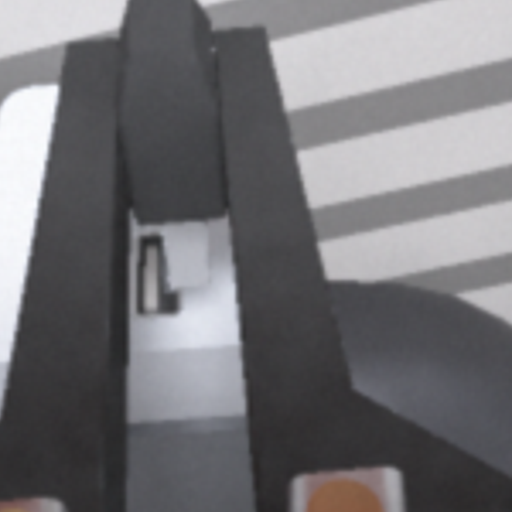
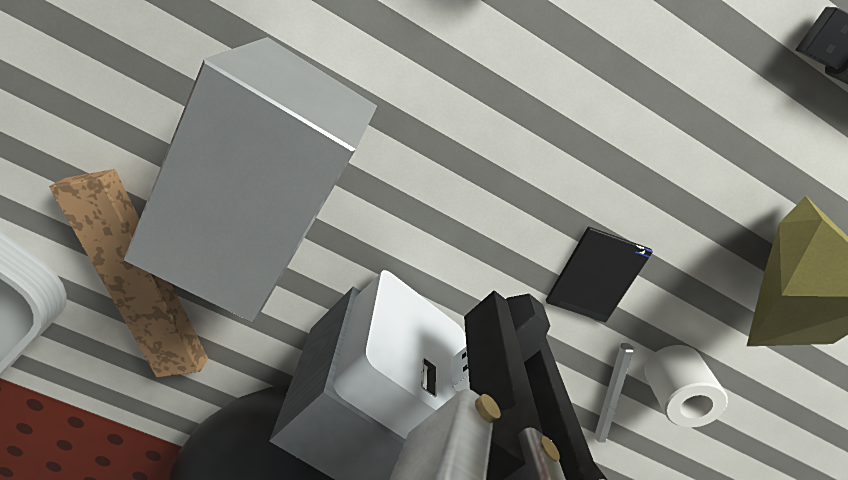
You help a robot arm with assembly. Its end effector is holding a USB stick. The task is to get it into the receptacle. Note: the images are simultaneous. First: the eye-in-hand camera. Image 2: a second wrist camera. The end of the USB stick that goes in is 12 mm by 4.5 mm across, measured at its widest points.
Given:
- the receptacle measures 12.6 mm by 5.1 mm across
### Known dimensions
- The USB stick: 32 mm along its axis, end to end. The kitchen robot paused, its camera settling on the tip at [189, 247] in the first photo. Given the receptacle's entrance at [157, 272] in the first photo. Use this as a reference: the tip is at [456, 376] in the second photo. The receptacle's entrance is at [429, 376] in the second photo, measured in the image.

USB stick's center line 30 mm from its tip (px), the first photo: [162, 35]
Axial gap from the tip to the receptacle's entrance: 7 mm
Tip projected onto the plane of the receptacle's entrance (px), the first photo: [193, 286]
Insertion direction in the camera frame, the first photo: [0.05, 0.73, 0.68]
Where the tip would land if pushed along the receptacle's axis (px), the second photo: [440, 390]
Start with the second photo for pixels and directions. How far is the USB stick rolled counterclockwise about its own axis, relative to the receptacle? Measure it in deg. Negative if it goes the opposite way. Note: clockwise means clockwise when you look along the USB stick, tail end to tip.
1
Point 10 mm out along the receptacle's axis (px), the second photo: [452, 357]
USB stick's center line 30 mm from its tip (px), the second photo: [533, 313]
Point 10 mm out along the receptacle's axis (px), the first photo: [149, 216]
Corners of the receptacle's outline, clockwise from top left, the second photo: [423, 357], [435, 366], [435, 396], [422, 387]
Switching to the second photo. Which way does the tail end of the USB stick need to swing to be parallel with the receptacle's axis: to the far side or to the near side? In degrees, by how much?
Near side, 1°
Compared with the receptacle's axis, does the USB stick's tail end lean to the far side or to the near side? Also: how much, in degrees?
Far side, 1°
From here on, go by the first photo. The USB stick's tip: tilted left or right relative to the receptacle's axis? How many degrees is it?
0°
